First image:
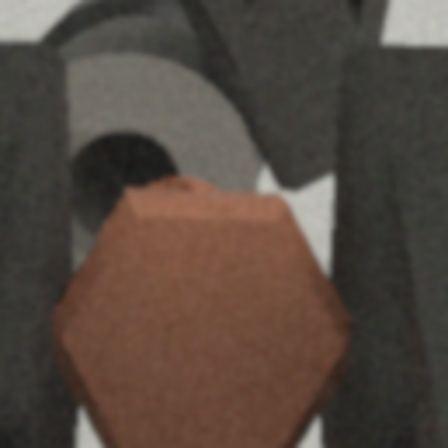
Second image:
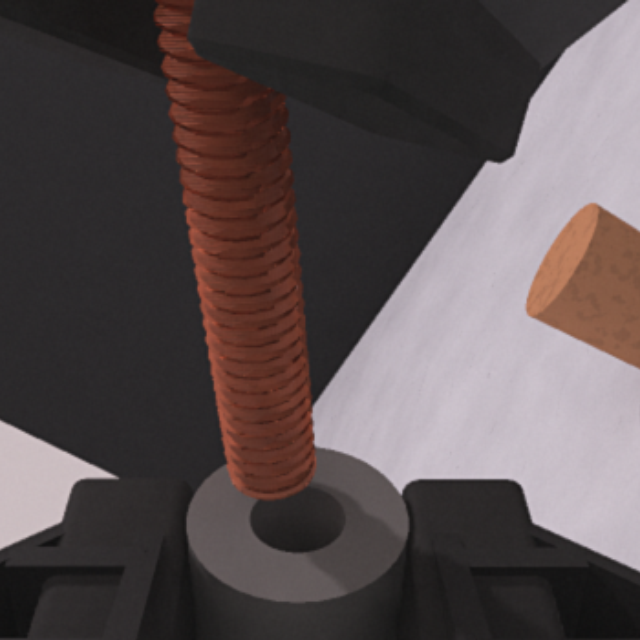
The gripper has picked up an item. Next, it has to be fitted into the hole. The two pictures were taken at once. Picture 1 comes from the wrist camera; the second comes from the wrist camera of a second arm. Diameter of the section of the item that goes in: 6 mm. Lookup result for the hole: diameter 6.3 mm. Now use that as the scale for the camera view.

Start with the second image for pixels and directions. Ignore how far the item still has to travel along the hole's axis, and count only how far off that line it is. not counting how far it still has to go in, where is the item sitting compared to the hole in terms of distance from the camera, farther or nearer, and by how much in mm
farther, 3.3 mm
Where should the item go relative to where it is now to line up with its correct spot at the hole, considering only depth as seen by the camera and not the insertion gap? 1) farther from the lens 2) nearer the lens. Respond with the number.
2
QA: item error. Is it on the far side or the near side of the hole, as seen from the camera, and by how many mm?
Far side, 3.3 mm
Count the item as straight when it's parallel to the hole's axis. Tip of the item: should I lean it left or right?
Left.
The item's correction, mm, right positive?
1.6 mm
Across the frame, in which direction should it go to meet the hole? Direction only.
right
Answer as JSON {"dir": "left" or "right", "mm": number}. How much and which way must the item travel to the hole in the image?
{"dir": "right", "mm": 1.6}
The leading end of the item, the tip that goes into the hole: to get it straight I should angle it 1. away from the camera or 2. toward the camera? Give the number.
2
